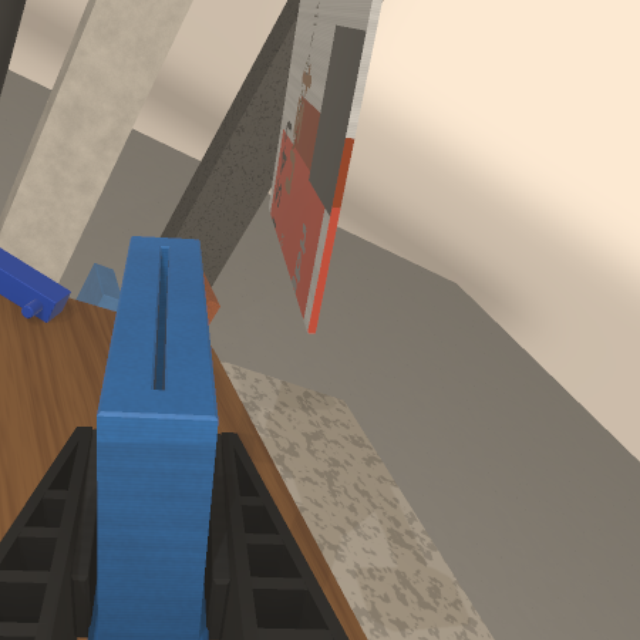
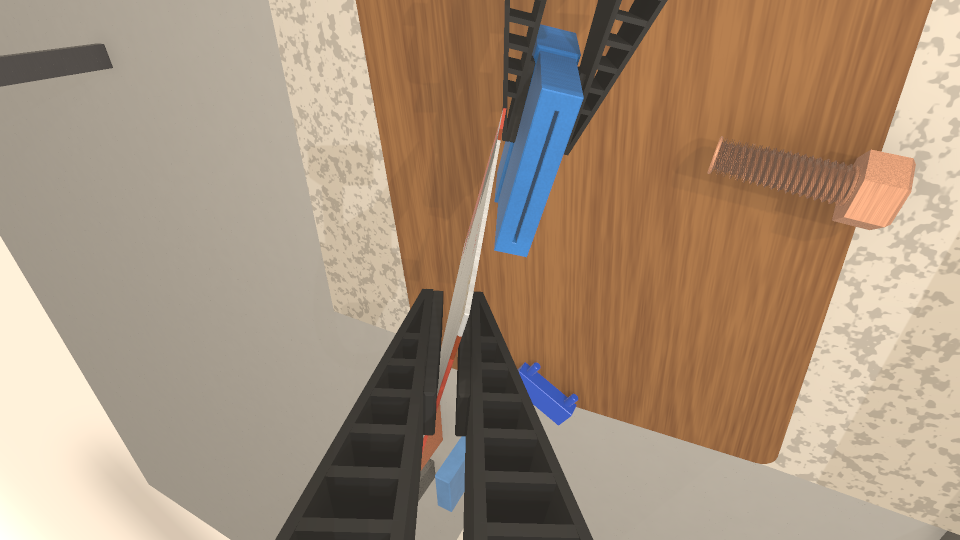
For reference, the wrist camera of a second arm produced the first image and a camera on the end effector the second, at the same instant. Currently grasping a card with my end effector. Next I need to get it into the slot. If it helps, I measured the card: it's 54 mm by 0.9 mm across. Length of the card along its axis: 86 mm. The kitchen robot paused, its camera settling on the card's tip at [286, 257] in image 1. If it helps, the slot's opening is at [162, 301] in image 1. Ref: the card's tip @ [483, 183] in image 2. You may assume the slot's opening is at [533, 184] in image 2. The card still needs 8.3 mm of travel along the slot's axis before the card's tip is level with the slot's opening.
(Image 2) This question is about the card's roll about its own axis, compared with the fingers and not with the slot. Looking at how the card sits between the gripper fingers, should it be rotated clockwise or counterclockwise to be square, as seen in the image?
Counterclockwise
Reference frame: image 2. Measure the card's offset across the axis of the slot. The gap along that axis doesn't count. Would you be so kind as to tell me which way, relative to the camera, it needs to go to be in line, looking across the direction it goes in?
Away from the camera
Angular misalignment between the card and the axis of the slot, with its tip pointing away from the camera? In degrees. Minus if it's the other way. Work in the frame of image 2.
+0.7
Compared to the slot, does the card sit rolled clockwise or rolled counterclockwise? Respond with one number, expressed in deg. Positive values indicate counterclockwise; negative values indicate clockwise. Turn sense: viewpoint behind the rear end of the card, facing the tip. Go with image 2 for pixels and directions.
-2.0
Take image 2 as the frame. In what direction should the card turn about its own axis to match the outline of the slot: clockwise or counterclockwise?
Counterclockwise
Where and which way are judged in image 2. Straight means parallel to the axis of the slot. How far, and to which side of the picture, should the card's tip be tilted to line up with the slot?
2.2° to the left
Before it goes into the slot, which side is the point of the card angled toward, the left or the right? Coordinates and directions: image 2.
It's angled toward the right.
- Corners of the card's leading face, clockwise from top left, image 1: [269, 211], [274, 211], [313, 330], [305, 329]
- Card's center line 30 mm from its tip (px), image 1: [325, 27]
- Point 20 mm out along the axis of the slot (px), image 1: [168, 166]
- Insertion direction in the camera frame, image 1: [-0.06, 0.88, 0.48]
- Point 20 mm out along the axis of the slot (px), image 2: [533, 217]
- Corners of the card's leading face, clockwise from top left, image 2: [502, 111], [505, 112], [467, 241], [465, 240]
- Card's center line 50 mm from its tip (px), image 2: [462, 283]
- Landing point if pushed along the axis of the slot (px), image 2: [484, 170]
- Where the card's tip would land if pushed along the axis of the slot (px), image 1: [279, 310]
